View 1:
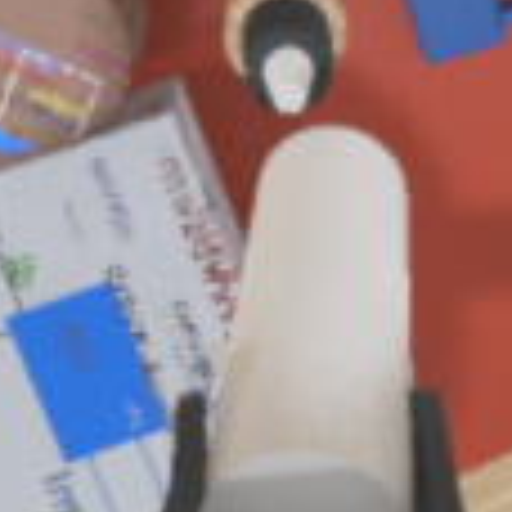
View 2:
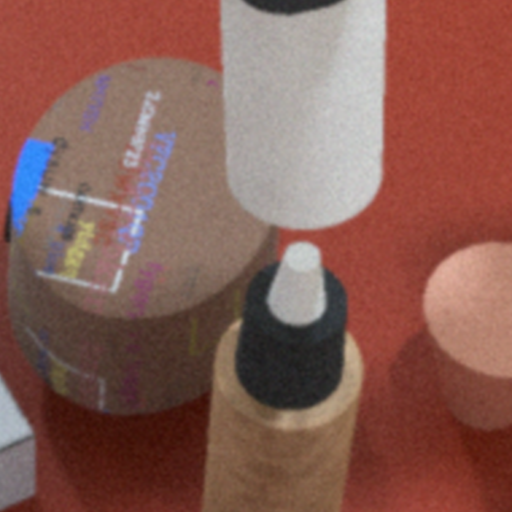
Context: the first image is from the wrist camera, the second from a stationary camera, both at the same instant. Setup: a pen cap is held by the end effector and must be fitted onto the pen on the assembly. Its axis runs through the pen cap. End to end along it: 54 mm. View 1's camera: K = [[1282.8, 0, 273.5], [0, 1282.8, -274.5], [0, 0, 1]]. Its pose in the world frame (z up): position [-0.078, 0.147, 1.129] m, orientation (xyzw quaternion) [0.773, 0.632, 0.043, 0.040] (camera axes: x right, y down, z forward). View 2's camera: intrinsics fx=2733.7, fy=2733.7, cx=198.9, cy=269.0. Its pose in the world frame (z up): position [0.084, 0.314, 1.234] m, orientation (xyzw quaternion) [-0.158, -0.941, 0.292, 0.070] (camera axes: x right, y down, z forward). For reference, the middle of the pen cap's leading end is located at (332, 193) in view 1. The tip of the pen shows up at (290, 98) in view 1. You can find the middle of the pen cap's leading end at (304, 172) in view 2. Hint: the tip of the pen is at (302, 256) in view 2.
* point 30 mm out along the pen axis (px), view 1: (297, 200)
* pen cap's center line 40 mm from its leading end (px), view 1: (313, 423)
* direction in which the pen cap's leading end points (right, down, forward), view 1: [0.09, -0.17, 0.98]
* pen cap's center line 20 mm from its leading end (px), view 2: (303, 51)
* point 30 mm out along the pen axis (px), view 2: (320, 107)
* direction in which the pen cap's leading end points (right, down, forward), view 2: [0.03, 0.65, 0.76]
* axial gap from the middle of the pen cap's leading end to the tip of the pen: 24 mm
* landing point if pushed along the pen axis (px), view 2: (290, 287)
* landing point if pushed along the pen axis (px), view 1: (321, 113)

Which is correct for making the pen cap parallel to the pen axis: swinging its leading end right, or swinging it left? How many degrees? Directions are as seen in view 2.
left, 5 degrees

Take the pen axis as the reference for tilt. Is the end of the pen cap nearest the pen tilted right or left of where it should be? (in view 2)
right

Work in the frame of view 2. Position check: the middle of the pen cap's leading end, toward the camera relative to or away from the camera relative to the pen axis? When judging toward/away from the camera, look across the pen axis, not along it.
toward

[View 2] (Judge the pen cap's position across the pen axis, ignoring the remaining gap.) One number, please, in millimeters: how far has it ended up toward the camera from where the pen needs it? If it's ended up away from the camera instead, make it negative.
+5 mm

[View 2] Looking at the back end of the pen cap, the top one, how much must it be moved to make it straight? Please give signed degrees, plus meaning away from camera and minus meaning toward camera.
-5°

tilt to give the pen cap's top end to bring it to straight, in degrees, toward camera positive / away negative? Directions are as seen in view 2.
+5°
